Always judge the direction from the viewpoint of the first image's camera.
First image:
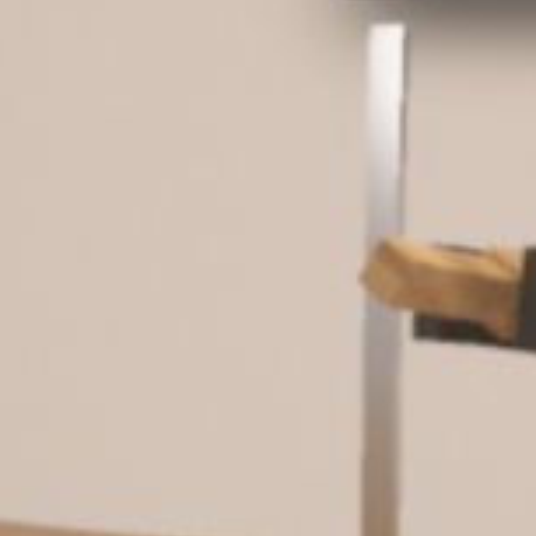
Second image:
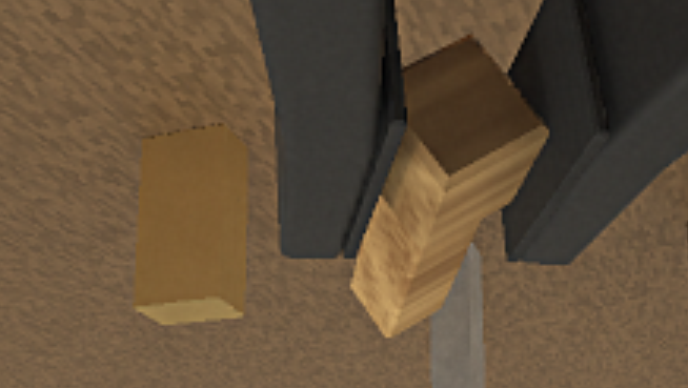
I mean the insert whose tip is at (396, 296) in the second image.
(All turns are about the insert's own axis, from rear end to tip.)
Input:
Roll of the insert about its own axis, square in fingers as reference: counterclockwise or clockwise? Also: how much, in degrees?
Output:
30° clockwise
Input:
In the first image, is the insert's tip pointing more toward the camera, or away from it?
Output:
toward
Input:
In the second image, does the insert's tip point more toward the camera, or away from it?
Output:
away
